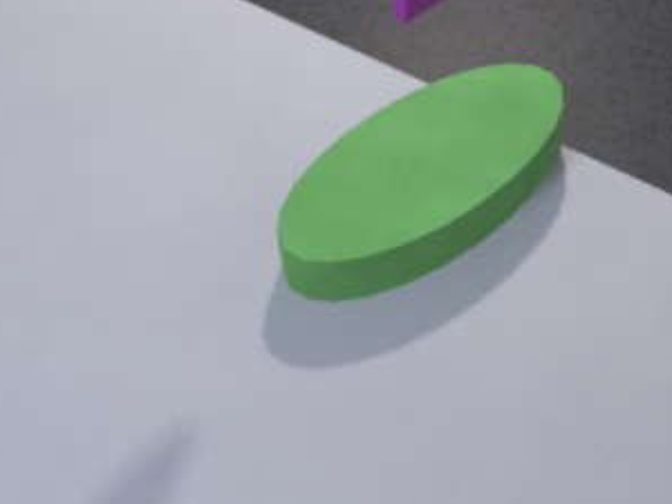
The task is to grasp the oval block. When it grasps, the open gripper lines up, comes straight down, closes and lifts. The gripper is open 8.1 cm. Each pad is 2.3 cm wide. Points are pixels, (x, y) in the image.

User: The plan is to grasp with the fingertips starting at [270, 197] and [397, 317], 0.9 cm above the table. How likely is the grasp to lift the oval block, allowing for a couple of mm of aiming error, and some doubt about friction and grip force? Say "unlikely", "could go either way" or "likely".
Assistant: likely
